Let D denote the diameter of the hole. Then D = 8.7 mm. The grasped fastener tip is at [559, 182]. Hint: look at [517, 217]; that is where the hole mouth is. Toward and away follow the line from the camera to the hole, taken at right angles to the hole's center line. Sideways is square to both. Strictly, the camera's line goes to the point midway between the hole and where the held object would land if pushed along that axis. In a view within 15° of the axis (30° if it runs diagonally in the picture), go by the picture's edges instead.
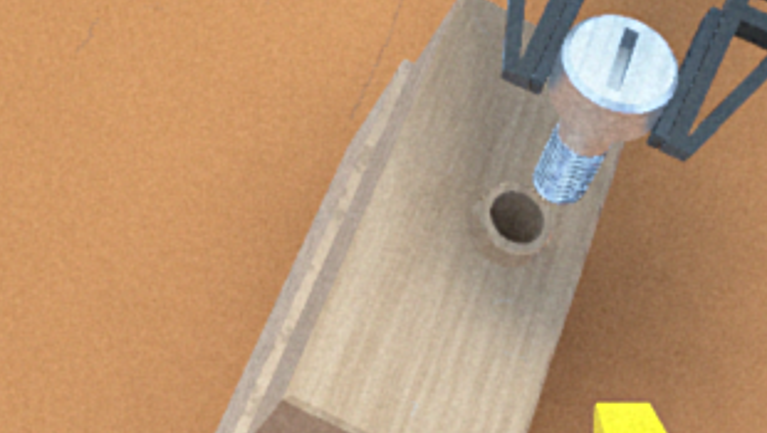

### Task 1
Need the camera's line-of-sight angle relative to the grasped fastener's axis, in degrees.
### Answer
36

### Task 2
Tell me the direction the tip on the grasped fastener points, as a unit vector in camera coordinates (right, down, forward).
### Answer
[-0.18, 0.53, 0.83]

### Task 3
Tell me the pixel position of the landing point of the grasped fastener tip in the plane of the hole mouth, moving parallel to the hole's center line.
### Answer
[521, 222]

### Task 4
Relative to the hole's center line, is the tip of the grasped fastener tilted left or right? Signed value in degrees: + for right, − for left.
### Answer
9

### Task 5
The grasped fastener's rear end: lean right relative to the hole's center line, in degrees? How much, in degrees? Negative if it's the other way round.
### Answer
-9

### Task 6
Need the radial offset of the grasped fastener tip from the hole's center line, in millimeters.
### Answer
1

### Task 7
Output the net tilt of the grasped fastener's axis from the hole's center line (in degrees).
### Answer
9
